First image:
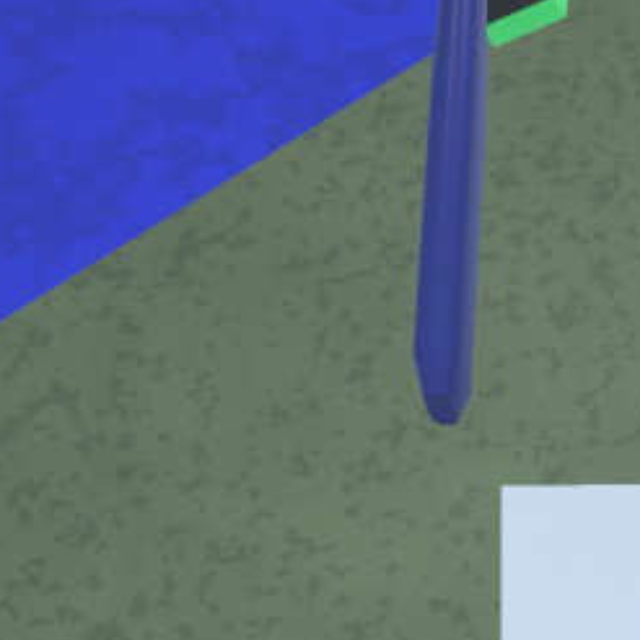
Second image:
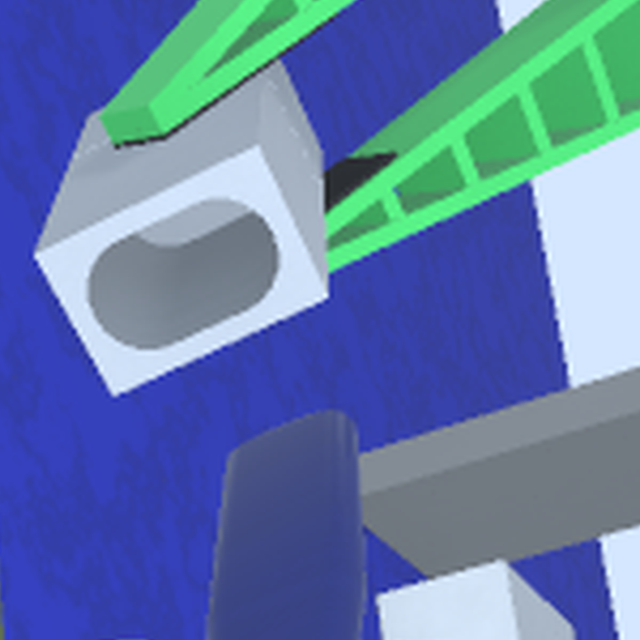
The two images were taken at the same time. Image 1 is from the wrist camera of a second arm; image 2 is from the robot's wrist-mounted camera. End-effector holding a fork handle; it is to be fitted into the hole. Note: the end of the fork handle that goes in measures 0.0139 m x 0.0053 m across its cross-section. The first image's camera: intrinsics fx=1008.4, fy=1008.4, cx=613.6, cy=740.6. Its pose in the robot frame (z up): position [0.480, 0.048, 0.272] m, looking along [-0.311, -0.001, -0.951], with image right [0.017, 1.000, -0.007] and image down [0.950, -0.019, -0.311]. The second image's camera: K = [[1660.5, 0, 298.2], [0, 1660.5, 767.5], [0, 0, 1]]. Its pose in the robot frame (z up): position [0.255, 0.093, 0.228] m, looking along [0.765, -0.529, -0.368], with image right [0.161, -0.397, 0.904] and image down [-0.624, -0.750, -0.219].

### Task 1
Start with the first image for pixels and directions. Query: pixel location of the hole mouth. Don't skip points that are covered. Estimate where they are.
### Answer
(581, 527)
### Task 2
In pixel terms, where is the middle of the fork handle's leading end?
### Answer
(440, 409)
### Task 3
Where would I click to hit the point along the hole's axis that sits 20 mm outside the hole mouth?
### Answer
(579, 370)
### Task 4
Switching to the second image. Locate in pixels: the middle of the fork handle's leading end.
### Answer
(291, 437)
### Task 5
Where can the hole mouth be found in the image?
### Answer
(182, 276)
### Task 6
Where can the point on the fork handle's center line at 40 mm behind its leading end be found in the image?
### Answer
(286, 612)
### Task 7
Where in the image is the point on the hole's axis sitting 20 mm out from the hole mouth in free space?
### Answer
(171, 346)
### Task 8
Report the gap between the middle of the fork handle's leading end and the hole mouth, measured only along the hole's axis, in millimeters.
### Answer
12.6 mm
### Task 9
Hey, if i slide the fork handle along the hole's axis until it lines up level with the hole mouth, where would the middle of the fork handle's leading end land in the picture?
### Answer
(291, 390)
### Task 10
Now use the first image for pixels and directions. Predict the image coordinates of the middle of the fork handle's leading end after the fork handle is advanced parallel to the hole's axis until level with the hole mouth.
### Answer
(440, 513)
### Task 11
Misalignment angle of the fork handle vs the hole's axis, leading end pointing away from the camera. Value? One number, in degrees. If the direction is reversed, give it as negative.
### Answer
1
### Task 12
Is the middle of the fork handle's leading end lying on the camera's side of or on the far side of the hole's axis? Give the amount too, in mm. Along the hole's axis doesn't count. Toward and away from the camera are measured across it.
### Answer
camera's side, 3.8 mm
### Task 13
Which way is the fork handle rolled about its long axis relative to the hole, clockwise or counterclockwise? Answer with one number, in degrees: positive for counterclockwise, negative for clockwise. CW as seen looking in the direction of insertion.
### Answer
-2
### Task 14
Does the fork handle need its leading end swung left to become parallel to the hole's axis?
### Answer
no
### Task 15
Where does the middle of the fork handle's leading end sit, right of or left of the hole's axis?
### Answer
left
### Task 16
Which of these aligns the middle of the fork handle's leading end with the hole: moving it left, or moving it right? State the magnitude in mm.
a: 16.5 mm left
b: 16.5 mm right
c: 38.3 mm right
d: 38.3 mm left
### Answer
b
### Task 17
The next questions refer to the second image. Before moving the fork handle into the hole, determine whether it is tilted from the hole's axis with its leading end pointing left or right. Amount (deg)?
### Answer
right, 1°
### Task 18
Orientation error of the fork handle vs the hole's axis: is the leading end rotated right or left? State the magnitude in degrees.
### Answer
right, 1°
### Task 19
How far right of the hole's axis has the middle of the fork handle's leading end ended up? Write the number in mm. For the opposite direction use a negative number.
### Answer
12.5
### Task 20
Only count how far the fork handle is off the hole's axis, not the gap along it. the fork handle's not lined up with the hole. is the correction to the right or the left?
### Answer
to the left
